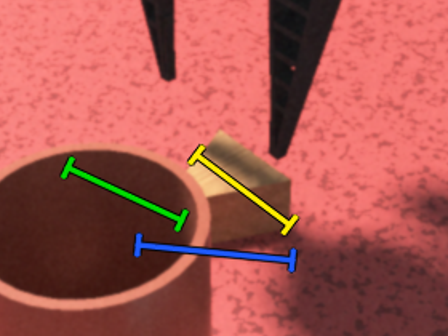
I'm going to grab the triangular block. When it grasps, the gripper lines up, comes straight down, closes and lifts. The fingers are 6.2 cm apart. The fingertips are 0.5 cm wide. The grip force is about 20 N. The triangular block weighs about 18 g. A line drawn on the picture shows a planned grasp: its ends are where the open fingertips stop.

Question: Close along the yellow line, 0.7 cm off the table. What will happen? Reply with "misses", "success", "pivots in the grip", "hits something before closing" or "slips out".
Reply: success
